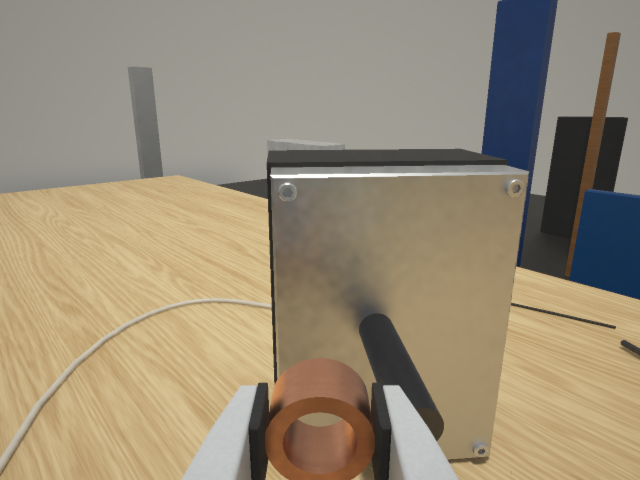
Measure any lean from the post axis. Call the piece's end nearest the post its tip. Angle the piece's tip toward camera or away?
toward

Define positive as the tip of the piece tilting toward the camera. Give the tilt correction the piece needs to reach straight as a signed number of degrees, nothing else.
2

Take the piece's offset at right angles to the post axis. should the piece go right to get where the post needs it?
yes

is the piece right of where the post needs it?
no

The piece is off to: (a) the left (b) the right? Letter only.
a

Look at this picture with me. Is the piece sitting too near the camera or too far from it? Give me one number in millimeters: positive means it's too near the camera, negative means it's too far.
+20.2 mm

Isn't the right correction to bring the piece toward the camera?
No

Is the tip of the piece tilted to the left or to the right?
The tip is tilted to the right.

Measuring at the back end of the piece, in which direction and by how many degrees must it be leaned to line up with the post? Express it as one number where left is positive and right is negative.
-5°
